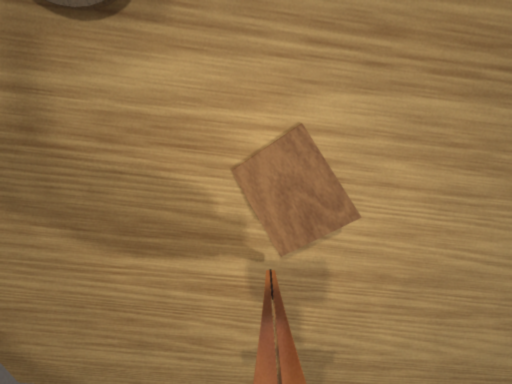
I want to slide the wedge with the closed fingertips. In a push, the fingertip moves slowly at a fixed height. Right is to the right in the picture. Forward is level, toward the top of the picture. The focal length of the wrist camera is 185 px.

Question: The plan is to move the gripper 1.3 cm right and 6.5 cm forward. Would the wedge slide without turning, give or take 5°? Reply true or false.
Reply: false

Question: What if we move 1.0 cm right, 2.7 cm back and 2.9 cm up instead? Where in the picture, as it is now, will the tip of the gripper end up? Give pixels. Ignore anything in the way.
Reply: (284, 332)

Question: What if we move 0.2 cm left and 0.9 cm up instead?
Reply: (268, 283)
